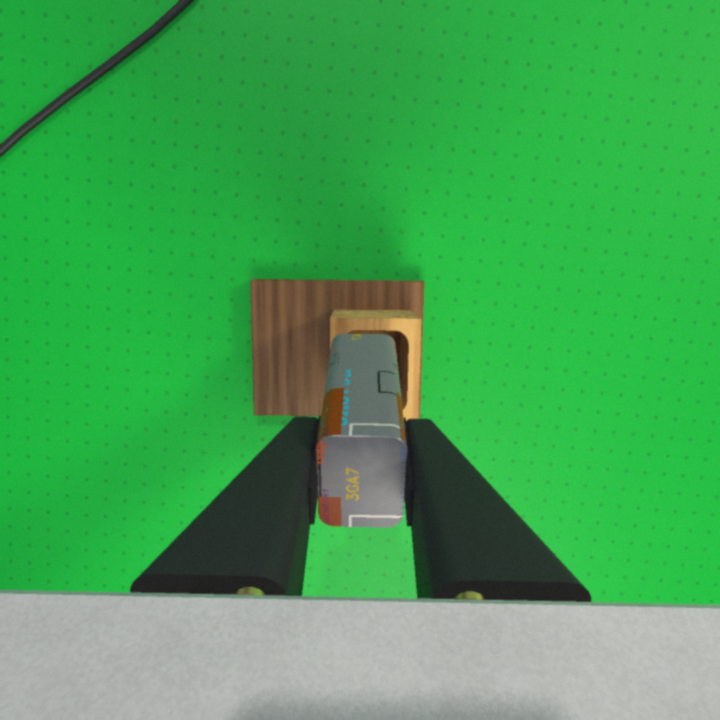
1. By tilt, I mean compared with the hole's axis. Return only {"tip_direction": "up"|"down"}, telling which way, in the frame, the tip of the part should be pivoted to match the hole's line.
{"tip_direction": "down"}
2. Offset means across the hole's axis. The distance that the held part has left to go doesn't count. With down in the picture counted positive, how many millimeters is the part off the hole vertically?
-2.0 mm
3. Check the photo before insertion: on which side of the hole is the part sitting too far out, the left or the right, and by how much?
The left, 4.6 mm
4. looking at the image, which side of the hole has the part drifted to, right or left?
left
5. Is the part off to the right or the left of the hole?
It's off to the left.
